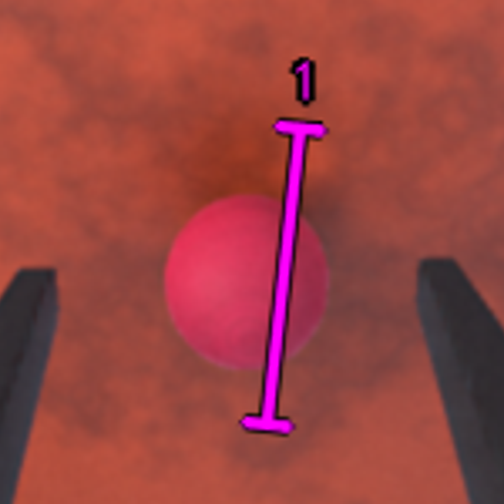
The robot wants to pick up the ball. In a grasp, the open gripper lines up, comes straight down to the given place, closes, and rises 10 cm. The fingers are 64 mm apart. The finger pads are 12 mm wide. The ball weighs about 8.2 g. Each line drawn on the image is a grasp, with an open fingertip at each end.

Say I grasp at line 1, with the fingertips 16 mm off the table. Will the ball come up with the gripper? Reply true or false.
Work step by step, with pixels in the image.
Open fingertips: [267, 424] and [300, 128]
Way in: clear.
The fingers overlap it by 14 mm from their tips.
Width at the pads: 28 mm
Once gripped, the pads press on it about 15° from head-on.
Weight: about 8.2 g
Center of mass: [247, 279], 6 mm horizontally from the middle of where it's gripped
The pads can hold that.
Answer: true
